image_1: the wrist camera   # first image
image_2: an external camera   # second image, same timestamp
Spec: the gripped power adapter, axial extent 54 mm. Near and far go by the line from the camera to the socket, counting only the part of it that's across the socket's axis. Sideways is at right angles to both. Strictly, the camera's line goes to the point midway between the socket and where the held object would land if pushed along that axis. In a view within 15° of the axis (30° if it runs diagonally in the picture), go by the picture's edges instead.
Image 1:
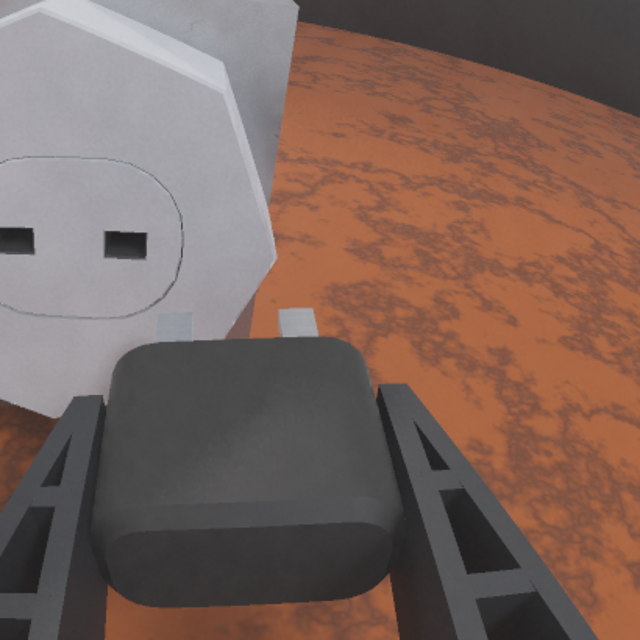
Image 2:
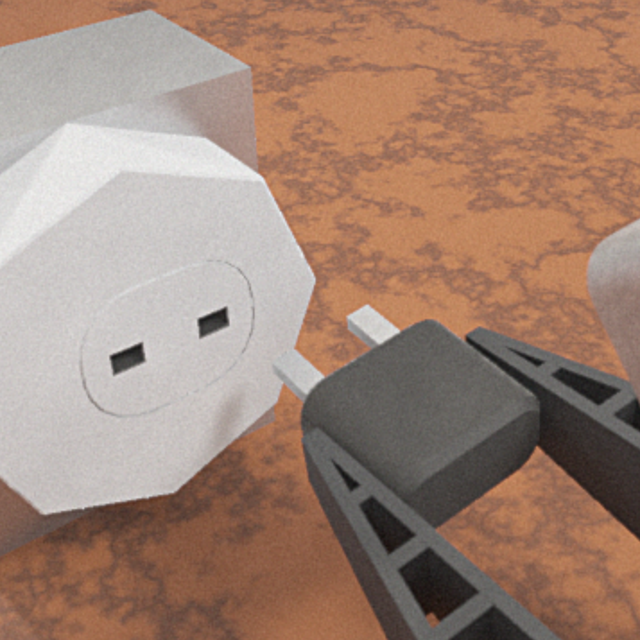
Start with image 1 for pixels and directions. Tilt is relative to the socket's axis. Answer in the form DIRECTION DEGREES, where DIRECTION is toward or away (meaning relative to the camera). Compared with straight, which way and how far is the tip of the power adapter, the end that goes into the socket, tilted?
toward 3
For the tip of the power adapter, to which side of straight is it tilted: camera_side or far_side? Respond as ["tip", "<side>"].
["tip", "camera_side"]
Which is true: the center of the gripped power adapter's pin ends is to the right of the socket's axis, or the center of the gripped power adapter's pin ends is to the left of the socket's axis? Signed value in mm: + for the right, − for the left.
33.1
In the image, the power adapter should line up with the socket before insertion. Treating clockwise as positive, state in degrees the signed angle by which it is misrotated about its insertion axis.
-8°
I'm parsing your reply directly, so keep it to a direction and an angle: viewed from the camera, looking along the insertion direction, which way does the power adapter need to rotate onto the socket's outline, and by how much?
clockwise 8°
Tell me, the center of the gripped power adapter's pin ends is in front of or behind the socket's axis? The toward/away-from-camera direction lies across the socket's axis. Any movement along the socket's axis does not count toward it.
Behind
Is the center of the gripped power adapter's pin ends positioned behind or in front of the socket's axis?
Behind
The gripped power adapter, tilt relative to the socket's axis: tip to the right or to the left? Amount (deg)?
0 deg
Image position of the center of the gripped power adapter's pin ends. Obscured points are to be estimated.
(235, 317)
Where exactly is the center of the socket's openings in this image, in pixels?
(68, 242)
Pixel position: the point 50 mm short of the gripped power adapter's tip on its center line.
(248, 544)
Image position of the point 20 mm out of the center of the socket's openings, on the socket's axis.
(49, 297)
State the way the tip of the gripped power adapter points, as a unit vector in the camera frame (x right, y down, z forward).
[-0.03, -0.70, 0.72]
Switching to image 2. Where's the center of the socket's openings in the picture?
(171, 340)
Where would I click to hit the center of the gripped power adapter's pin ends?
(320, 337)
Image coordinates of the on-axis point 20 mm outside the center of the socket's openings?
(217, 385)
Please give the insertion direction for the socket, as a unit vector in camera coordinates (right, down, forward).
[-0.59, -0.49, 0.64]
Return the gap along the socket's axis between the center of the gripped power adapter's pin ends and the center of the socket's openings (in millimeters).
11.7 mm
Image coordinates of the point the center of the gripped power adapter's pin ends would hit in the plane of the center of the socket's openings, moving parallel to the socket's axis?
(292, 314)
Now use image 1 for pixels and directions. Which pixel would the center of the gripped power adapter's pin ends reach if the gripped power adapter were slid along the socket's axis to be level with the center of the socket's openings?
(233, 285)
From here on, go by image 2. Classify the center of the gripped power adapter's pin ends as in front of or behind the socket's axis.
Behind
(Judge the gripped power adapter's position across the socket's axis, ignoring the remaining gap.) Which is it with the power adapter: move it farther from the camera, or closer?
Move it closer to the camera, 23.9 mm.
